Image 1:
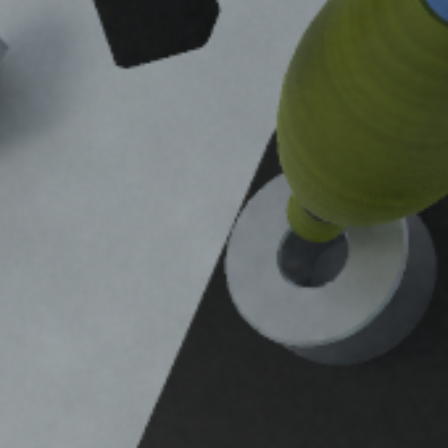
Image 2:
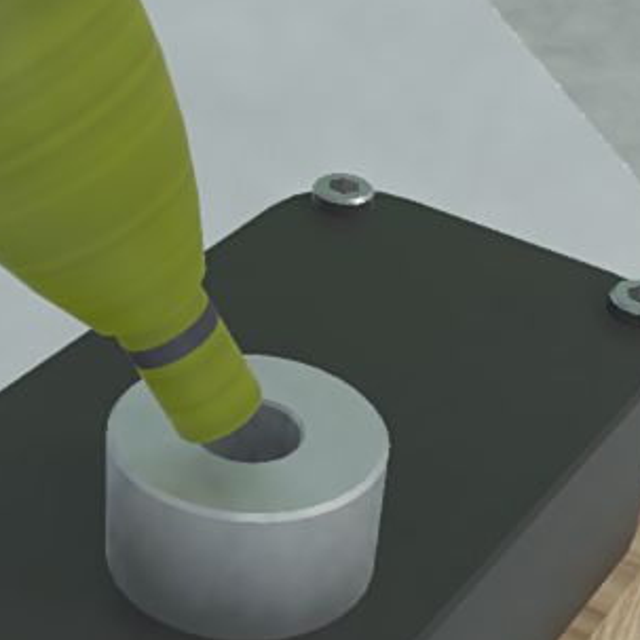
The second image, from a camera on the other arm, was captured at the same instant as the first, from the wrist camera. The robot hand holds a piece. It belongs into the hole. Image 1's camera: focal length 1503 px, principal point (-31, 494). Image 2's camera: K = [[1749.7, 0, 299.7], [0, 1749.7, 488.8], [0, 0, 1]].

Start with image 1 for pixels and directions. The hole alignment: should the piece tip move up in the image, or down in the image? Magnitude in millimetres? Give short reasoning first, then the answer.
Tip at (317, 212), hole at (312, 252)
Gap along the axis ≈ 3.2 mm
Pushed straight in, it lands at (327, 221)
Its miss has a component of 28.9 px up in the image
Scale that way ≈ 9.48 px/mm
Offset = 28.9 / 9.48 = 3.0 mm
Final answer: down, 3.0 mm
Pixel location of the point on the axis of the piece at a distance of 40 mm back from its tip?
(430, 41)
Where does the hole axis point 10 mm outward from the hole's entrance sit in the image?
(278, 227)
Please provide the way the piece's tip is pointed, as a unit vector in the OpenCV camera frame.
[0.02, 0.13, 0.99]
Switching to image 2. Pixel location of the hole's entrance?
(249, 429)
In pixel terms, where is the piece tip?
(221, 413)
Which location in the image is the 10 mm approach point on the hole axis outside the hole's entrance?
(257, 304)
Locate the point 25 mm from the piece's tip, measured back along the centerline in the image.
(23, 90)
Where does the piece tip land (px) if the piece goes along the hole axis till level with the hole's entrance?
(219, 452)
